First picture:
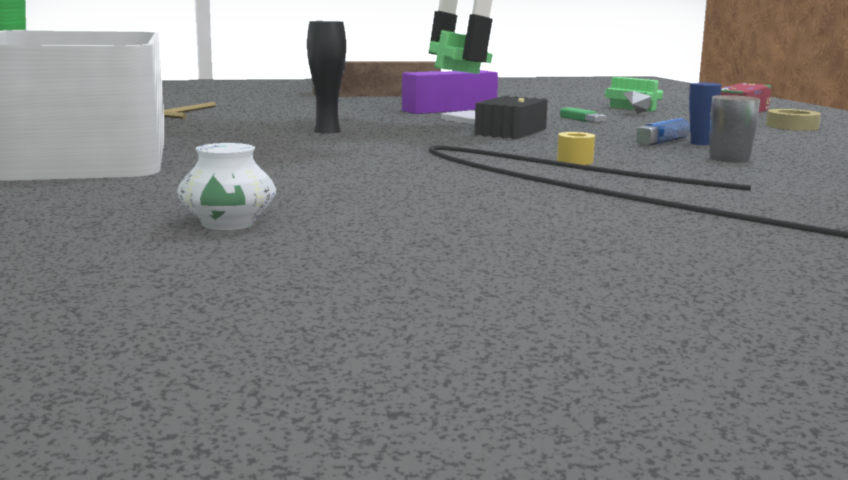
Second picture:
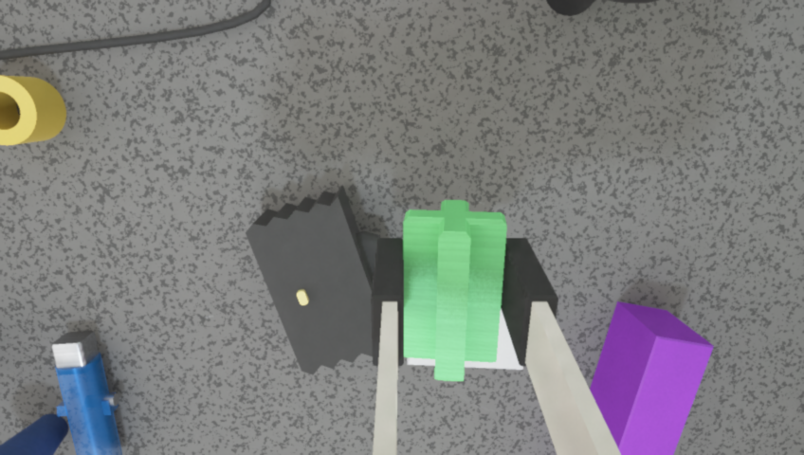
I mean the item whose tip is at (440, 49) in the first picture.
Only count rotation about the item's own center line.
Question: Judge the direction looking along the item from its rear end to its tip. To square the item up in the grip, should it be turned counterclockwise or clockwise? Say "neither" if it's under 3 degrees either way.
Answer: clockwise
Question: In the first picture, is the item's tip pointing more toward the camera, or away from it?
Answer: toward
